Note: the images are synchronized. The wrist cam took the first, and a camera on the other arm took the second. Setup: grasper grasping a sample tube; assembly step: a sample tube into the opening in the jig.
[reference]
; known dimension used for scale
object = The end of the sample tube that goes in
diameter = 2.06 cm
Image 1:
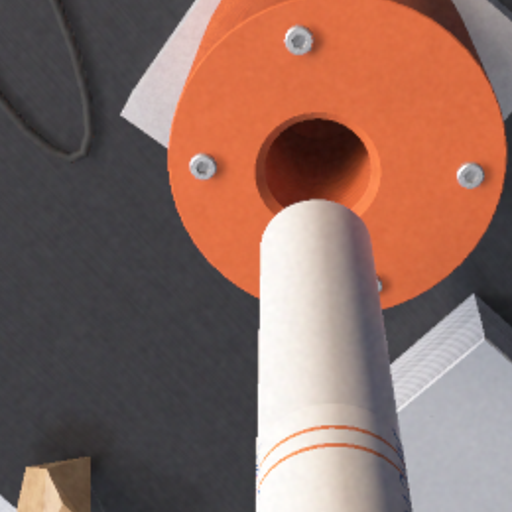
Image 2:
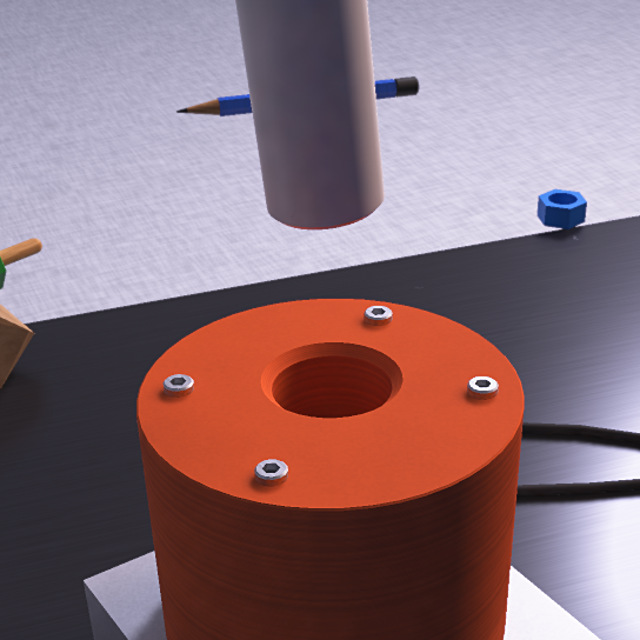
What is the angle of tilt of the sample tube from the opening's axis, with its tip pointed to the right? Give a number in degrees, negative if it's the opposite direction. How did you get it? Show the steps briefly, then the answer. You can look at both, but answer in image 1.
Tip at (316, 246)
50 mm back along its center line: (327, 418)
If it were straight, that would be at (313, 396)
The difference has a component of 14.5 px to the right
At about 6.81 px/mm, that's 14.5 / 6.81 = 2.1 mm
Its tail end leans asin(2.1 / 50) = 2° that way, so its tip points to the left
Answer: -2

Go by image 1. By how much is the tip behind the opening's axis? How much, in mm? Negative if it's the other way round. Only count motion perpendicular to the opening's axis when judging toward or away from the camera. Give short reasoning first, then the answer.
Image 1: tip at (316, 246), opening at (317, 173)
Image 2: tip at (326, 205), opening at (331, 378)
Let g be the gap along the axis, d the offset away from image 1's camera, and s the offset to the right in image 1
s ≈ -0.1 mm
In image 1 it looks 13.4 mm out along the axis: 0.37 g + 0.93 d = 13.4
In image 2 it looks 30.1 mm out along the axis: 0.85 g + 0.18 d - 0.5 s = 30.1
Solving: g = 35.3 mm, d = 0.4 mm
Answer: 0.4

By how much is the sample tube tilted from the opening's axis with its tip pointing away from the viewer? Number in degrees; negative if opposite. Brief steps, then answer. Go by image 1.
Tip at (316, 246)
50 mm back along its center line: (327, 418)
If it were straight, that would be at (313, 396)
The difference has a component of 22.0 px away from the viewer
At about 5.61 px/mm, that's 22.0 / 5.61 = 3.9 mm
Its tail end leans asin(3.9 / 50) = 4° that way, so its tip points toward the viewer
Answer: -4
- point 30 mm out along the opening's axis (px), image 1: (316, 233)
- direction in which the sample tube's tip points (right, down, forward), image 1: [-0.02, -0.60, 0.80]
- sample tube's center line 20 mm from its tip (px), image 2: (312, 94)
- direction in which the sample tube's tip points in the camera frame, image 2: [0.11, 0.80, 0.59]
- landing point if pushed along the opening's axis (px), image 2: (330, 378)
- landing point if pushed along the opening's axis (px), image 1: (317, 175)
